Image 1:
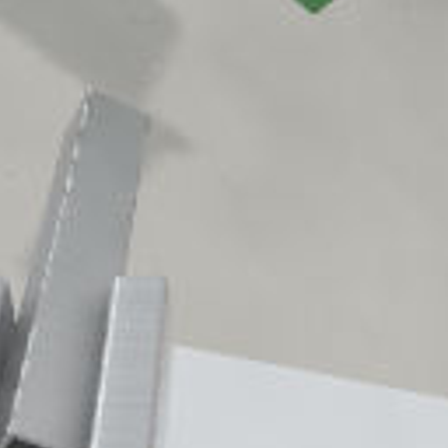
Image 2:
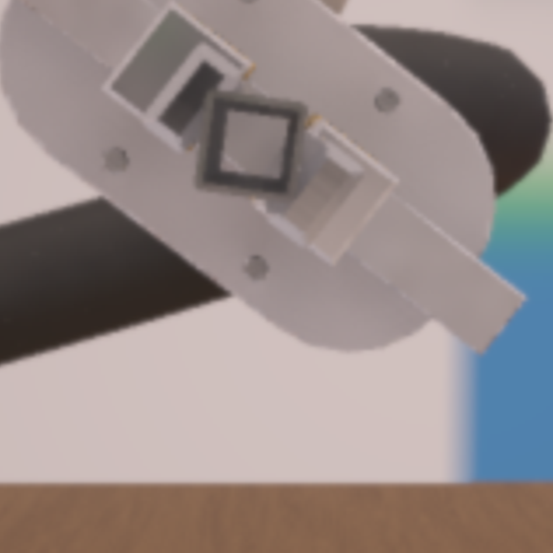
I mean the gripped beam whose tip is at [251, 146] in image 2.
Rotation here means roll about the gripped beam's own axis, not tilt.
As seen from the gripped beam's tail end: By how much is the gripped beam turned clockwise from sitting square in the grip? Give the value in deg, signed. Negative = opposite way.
30
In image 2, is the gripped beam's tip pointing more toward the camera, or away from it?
toward
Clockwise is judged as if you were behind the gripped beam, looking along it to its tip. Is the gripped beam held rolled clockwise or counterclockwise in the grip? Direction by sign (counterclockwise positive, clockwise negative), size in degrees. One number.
-30
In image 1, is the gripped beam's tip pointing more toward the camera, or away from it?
away
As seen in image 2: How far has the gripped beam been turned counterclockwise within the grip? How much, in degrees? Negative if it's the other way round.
30
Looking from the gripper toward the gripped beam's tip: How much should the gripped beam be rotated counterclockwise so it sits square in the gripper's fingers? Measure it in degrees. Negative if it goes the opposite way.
30
